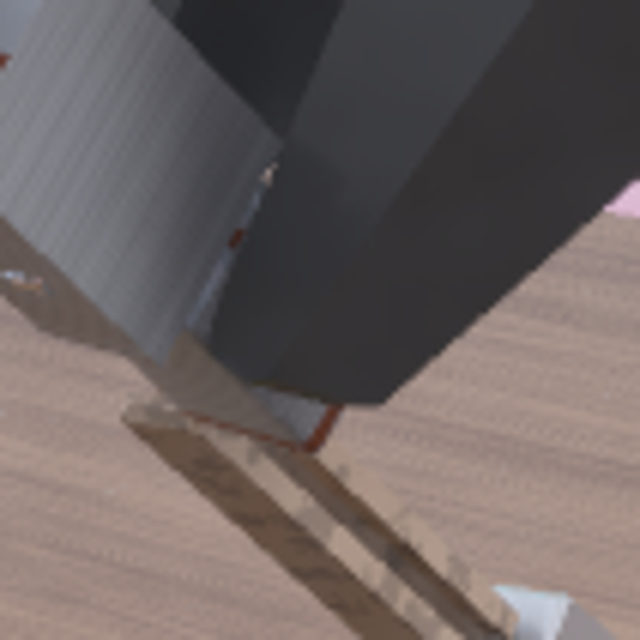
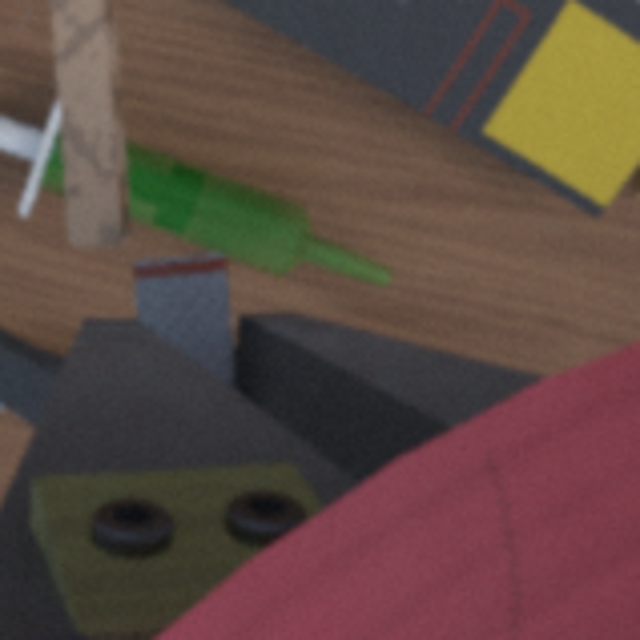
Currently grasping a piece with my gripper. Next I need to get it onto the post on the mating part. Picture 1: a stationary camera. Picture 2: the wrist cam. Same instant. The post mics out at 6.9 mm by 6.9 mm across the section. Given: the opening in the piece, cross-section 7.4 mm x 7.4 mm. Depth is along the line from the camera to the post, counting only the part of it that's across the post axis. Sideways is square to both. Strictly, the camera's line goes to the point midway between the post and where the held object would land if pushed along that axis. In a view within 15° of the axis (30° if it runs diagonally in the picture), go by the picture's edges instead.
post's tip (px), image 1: (170, 376)
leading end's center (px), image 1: (290, 366)
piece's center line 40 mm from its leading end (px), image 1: (31, 109)
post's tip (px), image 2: (100, 247)
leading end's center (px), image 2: (180, 257)
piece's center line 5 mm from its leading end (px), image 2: (183, 296)
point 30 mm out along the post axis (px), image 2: (111, 475)
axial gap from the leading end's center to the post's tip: 2.1 mm
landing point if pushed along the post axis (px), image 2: (179, 241)
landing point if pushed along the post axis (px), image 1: (304, 379)

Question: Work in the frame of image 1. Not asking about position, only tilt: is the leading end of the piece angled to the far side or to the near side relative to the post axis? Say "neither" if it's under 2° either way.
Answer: neither

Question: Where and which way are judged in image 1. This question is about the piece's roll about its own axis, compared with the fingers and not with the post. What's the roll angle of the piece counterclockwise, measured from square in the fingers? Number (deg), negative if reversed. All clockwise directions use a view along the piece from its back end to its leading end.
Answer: 18

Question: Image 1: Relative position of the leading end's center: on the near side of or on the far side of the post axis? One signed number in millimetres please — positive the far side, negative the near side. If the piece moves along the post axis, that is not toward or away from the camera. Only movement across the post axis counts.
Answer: -8.7

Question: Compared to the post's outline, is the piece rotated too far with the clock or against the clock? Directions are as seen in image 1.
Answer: with

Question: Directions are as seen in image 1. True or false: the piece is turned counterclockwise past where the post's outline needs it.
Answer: False

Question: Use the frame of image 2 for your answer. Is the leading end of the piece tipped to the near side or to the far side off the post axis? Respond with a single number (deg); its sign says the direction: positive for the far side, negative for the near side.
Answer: 0
